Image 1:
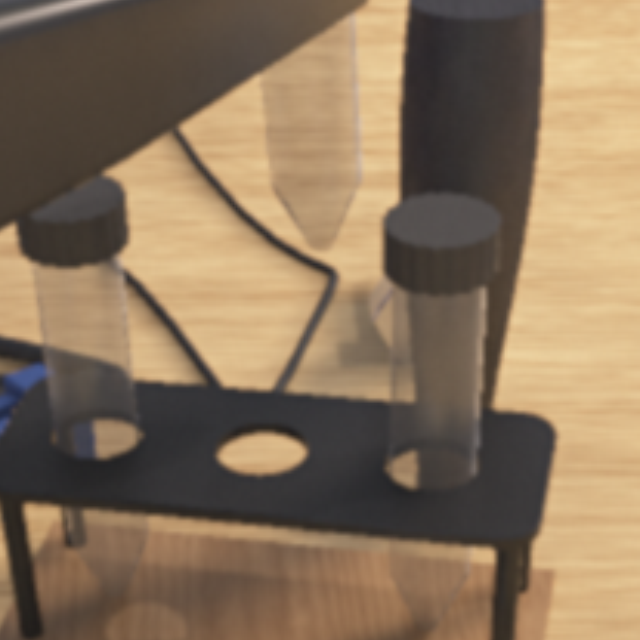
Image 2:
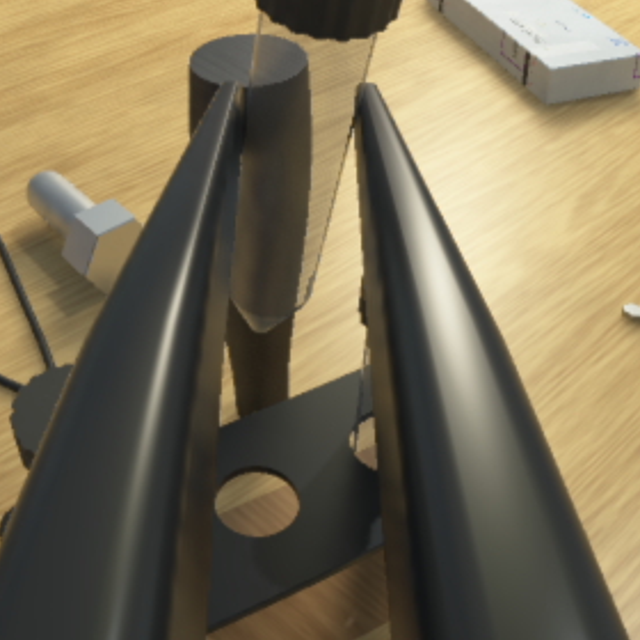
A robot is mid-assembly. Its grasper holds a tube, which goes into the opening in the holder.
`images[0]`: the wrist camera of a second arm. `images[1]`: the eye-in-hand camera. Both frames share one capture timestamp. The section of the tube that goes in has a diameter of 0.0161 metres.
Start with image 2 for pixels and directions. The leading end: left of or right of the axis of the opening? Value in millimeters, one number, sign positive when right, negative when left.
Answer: 0.8
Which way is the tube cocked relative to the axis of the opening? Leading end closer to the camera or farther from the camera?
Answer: farther
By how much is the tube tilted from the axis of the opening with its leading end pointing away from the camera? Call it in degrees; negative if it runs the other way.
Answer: 10.6
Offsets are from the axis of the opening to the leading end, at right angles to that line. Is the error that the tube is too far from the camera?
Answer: Yes
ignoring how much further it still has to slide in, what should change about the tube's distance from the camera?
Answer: make it closer
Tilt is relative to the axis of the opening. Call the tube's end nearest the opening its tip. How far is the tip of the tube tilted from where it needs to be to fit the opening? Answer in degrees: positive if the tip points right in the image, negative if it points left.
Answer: -5.3°
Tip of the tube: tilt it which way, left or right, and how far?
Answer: 5.3° to the right
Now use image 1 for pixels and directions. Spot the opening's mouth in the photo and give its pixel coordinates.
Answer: (262, 447)
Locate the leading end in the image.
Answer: (321, 245)
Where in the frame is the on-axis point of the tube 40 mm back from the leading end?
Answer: (306, 46)
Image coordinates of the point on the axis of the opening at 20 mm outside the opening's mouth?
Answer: (258, 354)
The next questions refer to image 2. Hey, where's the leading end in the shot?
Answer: (260, 323)
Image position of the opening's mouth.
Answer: (256, 500)
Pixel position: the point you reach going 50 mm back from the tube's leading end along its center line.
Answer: (294, 143)
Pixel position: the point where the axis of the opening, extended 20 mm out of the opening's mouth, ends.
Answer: (256, 443)
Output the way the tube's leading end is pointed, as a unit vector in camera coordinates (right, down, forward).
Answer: [-0.20, 0.69, 0.70]
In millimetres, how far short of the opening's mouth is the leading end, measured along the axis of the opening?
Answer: 34.6 mm
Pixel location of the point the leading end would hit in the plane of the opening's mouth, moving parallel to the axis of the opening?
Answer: (260, 432)
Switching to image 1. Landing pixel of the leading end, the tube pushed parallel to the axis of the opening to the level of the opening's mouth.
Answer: (323, 409)
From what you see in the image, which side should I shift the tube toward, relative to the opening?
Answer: The left
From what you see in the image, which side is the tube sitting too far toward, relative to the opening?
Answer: The right
